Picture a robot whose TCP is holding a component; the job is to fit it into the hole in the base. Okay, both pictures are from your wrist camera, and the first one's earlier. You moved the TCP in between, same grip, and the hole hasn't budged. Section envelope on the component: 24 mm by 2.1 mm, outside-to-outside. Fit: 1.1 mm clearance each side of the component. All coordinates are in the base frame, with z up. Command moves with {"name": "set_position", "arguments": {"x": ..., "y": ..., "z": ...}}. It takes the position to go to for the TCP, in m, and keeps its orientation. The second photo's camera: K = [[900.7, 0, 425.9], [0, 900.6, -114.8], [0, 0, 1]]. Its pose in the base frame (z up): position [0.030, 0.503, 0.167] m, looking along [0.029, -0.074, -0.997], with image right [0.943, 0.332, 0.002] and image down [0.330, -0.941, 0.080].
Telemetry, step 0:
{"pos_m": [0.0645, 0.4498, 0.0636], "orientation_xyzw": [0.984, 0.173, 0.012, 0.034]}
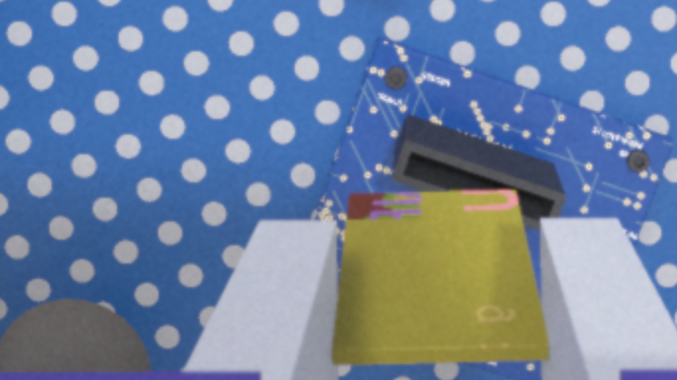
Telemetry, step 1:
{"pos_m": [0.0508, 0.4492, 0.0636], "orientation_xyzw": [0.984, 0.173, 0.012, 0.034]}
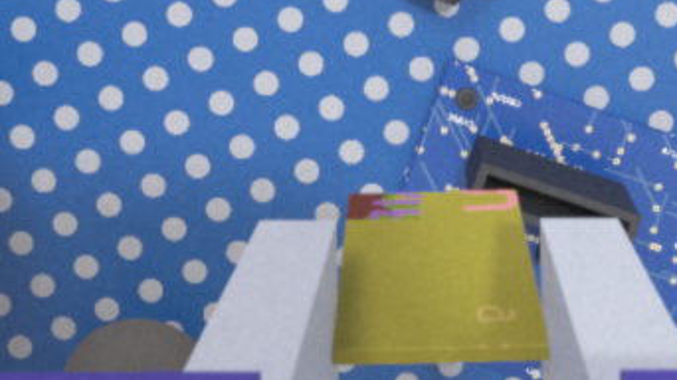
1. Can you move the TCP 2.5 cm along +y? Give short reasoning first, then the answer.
Now at [0.0508, 0.4492, 0.0636]
Move by [0.0000, 0.0250, 0.0000]
x: 0.0508 + 0.0000 = 0.0508
y: 0.4492 + 0.0250 = 0.4742
z: 0.0636 + 0.0000 = 0.0636
Answer: {"name": "set_position", "arguments": {"x": 0.0508, "y": 0.4742, "z": 0.0636}}
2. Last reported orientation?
[0.984, 0.173, 0.012, 0.034]
